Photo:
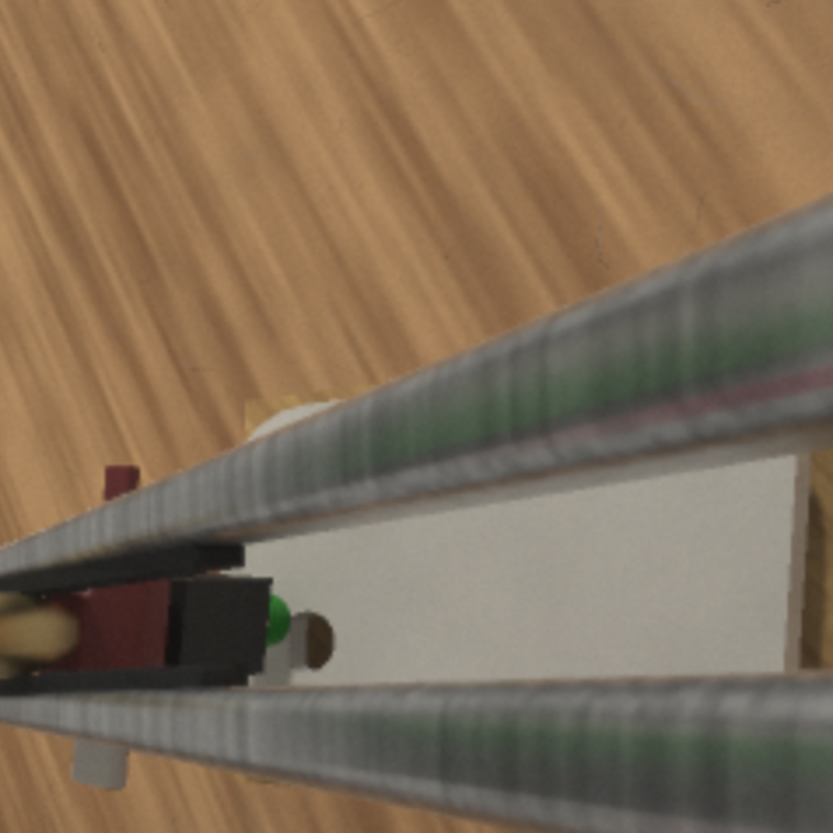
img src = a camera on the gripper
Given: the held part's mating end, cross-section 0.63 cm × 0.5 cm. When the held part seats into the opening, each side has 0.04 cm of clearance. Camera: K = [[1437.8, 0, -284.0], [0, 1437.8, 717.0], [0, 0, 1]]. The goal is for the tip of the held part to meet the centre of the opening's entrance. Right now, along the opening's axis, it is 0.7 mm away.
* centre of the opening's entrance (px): (306, 642)
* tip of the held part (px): (267, 620)
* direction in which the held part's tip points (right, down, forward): [0.77, -0.07, 0.63]
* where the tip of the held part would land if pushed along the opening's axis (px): (270, 620)
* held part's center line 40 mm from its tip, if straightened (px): (43, 616)

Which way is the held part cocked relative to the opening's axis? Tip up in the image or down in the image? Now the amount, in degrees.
up, 2°

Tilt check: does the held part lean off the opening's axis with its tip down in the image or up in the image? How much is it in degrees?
up, 2°

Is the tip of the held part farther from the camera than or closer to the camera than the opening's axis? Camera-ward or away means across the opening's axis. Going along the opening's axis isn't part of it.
farther

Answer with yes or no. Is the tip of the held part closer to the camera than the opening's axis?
no

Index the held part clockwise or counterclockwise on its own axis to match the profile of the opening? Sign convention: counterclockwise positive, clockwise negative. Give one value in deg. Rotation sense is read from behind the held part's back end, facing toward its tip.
5

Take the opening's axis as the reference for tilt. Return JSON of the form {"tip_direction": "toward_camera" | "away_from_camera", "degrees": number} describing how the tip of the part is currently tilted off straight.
{"tip_direction": "away_from_camera", "degrees": 3}

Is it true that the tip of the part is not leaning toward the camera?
Yes
